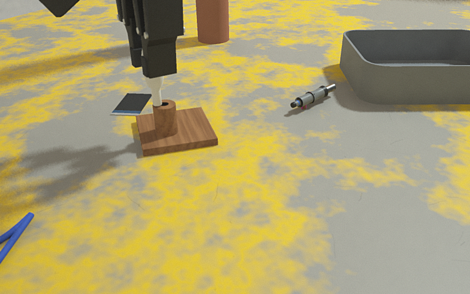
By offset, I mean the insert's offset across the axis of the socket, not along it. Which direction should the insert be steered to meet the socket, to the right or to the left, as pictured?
It should be steered to the right.
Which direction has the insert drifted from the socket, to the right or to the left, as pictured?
It has drifted to the left.
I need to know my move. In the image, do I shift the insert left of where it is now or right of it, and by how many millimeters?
Right of it, 6 mm
